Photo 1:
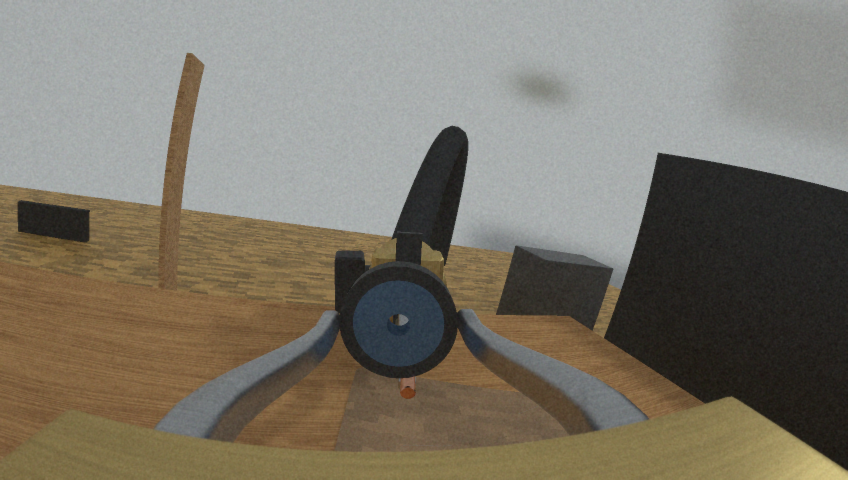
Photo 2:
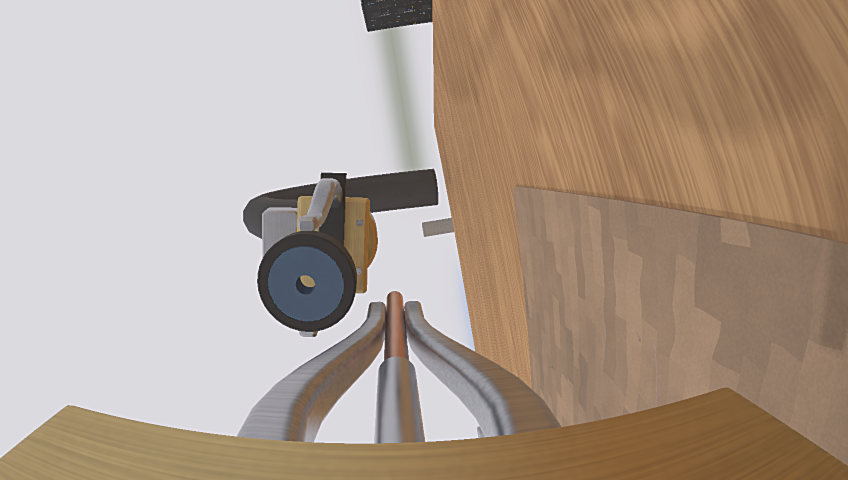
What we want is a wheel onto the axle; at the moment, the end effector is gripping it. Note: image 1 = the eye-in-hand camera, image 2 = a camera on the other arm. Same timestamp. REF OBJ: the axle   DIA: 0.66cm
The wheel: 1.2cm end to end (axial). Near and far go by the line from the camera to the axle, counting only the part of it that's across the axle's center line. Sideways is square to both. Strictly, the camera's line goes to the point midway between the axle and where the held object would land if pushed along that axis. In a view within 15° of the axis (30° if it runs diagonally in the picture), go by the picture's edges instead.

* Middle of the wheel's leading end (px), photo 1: [399, 315]
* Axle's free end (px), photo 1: [408, 393]
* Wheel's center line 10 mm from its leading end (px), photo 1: [398, 323]
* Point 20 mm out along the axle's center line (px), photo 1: [408, 420]
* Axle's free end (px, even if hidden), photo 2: [394, 298]
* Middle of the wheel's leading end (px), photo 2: [305, 285]
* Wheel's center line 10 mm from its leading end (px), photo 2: [309, 278]
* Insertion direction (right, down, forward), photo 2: [0.08, 0.13, -0.99]
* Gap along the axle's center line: 0.36 cm
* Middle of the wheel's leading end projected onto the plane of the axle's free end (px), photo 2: [303, 287]
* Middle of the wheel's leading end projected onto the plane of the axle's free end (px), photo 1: [399, 312]

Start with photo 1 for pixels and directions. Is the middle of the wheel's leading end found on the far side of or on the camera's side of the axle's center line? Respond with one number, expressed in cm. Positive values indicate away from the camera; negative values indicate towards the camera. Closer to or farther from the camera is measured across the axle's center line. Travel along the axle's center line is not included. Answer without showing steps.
-3.68

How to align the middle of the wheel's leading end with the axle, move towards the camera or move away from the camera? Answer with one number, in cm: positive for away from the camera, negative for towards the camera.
+3.68

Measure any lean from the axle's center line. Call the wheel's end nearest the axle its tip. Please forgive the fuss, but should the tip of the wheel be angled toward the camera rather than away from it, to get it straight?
Yes

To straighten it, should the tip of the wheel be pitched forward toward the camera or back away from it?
The tip should be pitched forward toward the camera.

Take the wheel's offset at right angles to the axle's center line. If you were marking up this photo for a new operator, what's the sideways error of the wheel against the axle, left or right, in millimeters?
Left, 3.3 mm

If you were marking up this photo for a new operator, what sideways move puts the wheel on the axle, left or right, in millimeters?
Right, 3.3 mm
